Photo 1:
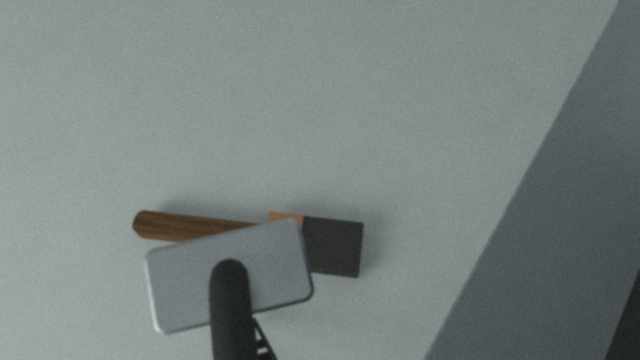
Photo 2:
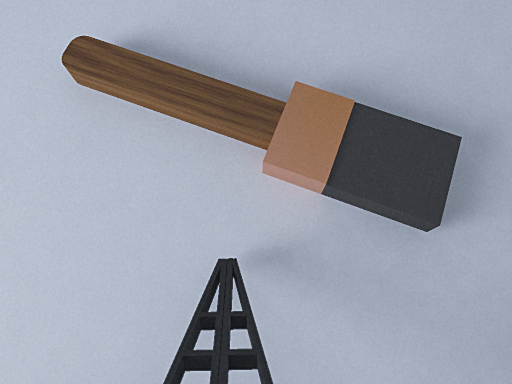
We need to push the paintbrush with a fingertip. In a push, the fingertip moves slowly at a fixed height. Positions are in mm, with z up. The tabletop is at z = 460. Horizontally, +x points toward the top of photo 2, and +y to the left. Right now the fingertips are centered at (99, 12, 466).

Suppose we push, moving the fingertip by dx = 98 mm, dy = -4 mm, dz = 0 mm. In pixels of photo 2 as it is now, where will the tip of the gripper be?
(242, 45)

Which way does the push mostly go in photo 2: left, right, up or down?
up

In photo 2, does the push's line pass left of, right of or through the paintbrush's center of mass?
Left of it

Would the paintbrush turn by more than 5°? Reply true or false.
true

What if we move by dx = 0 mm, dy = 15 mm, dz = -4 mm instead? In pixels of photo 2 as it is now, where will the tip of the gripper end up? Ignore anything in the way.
(189, 265)

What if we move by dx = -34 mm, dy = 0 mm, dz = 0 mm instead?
(225, 361)
